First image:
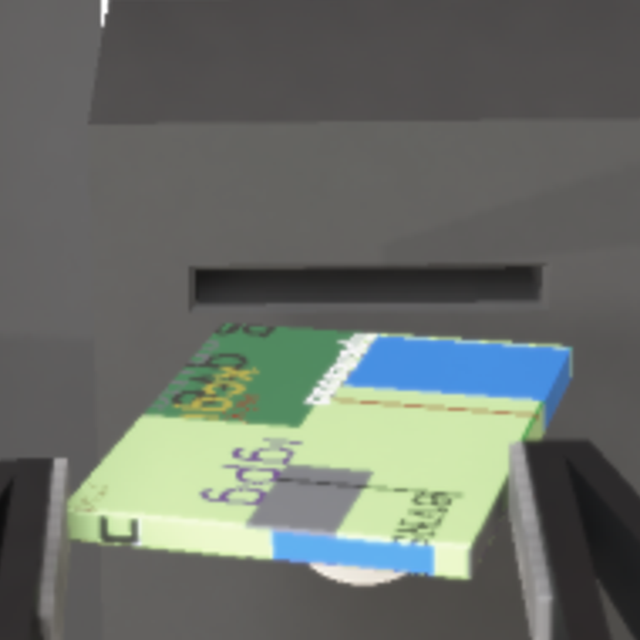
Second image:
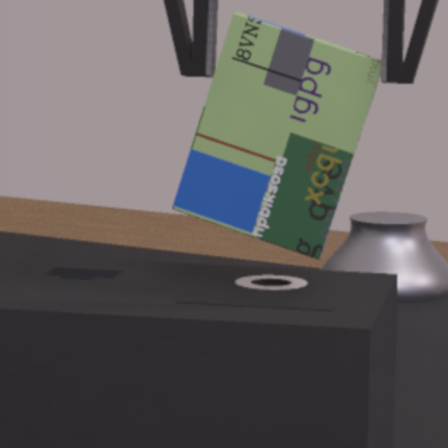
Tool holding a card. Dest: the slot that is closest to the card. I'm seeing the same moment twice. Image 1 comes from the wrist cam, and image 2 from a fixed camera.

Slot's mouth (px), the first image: (368, 288)
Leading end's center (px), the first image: (394, 348)
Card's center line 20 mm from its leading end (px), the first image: (317, 462)
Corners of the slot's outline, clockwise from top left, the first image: (195, 271), (543, 269), (541, 304), (196, 307)
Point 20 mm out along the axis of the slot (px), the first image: (384, 400)
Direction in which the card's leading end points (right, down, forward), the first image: [0.32, -0.37, 0.87]
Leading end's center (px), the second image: (245, 233)
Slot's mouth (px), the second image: (251, 304)
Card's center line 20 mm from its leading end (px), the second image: (285, 111)
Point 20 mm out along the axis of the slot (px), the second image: (254, 175)
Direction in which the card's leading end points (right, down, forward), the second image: [-0.30, 0.94, 0.13]
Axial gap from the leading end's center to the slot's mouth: 11.0 mm
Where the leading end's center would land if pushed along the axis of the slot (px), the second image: (244, 303)
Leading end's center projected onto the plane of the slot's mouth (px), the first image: (385, 289)

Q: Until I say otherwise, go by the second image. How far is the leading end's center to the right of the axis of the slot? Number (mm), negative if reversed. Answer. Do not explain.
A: -1.1

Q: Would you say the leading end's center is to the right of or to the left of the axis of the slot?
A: Left

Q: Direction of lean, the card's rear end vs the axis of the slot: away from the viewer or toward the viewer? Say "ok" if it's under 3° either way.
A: Toward

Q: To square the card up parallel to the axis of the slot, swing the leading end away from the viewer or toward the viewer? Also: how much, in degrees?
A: 4° toward

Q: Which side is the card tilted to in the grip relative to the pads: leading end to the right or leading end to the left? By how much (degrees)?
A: 17° left

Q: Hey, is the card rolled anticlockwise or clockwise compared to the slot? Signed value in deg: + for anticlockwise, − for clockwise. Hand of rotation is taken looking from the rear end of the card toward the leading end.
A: 2

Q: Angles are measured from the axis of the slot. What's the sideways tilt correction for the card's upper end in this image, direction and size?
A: Left, 16°

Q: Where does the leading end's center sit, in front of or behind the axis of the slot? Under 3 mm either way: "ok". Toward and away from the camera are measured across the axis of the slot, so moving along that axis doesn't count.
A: ok
